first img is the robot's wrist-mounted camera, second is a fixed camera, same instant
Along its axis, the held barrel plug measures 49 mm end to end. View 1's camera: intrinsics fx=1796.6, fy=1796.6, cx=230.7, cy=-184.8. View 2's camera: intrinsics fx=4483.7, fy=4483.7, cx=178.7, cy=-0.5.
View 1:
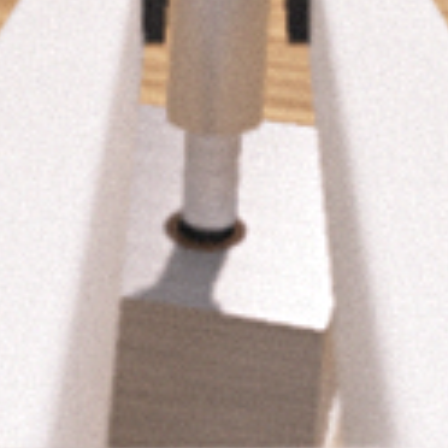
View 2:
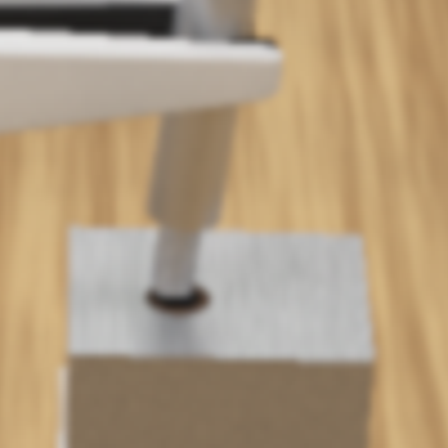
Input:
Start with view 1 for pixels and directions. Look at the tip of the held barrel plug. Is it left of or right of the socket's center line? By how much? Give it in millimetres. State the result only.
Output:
right, 0.3 mm
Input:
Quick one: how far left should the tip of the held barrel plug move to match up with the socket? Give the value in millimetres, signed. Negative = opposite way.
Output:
0.3
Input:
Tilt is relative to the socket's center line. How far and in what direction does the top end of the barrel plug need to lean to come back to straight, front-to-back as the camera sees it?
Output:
5.9° toward the camera
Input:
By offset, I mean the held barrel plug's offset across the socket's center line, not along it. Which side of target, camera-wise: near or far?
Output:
Near.
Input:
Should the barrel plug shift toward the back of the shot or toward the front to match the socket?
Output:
Toward the back
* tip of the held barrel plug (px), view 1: (208, 223)
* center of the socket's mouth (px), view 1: (205, 228)
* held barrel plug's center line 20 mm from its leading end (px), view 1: (219, 28)
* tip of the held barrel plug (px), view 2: (170, 290)
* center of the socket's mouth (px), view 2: (178, 298)
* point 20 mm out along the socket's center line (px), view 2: (184, 156)
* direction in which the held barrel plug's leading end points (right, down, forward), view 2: [-0.14, 0.89, 0.43]
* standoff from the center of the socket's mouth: 1.3 mm
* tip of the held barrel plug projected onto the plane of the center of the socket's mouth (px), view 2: (169, 299)
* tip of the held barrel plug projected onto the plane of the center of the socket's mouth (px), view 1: (208, 235)
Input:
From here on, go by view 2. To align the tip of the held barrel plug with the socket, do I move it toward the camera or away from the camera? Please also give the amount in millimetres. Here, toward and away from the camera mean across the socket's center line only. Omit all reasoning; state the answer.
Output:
away, 0.5 mm
